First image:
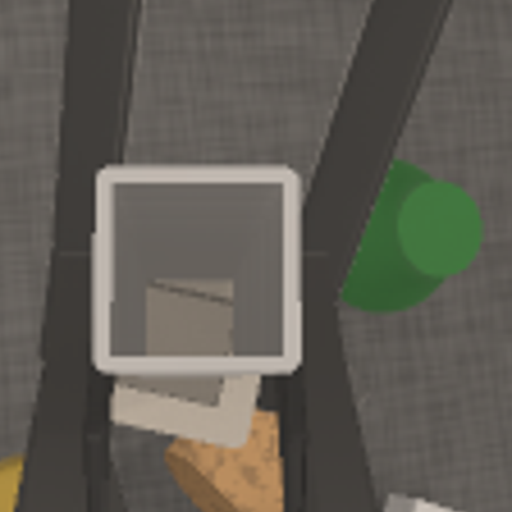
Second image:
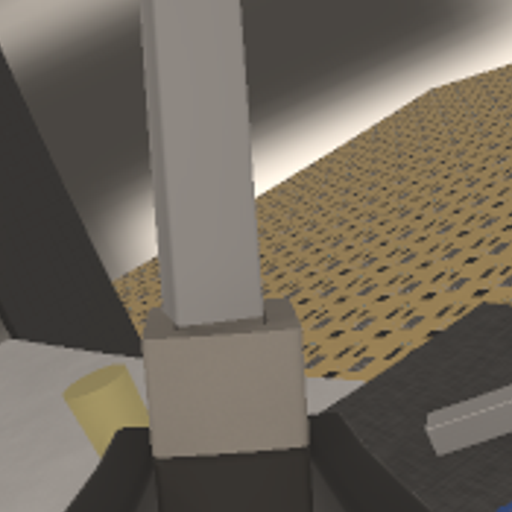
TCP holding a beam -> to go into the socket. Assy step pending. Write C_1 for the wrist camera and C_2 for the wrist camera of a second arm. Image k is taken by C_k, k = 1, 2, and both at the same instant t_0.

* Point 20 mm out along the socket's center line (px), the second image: [211, 206]

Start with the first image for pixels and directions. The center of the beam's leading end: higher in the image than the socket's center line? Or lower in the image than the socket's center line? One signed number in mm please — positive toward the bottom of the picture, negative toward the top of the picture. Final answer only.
-2.5

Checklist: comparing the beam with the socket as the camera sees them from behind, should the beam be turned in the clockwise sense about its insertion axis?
Yes

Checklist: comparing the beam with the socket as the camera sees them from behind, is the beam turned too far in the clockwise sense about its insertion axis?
No
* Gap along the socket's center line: 1.6 mm
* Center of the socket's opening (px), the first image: [176, 342]
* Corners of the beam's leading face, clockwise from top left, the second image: [161, 309], [242, 299], [265, 315], [177, 326]

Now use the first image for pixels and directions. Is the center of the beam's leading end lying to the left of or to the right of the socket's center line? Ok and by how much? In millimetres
2.0 mm right
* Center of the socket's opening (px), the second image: [220, 317]
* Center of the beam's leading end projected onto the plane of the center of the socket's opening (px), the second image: [212, 321]

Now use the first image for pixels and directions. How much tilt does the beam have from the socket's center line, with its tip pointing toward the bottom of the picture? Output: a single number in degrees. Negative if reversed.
0

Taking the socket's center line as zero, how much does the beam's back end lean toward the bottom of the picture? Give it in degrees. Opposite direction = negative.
0

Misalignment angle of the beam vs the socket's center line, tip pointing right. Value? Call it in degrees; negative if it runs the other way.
0

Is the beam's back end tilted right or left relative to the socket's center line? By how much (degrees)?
0°

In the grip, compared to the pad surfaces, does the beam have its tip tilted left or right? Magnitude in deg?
0°
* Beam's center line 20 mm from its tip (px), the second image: [202, 199]

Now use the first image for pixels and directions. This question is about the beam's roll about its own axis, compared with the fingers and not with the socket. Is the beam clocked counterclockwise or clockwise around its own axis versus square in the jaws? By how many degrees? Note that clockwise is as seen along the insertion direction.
0°
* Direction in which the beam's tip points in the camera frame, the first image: [0.00, 0.14, 0.99]
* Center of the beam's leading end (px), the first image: [190, 325]
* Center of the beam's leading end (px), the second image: [211, 312]
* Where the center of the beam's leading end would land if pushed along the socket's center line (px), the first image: [190, 325]
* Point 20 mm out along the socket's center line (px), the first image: [175, 339]
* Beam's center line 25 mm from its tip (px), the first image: [190, 319]

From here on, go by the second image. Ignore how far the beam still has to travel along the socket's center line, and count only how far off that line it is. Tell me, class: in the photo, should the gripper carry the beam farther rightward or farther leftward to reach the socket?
It should carry it farther rightward.
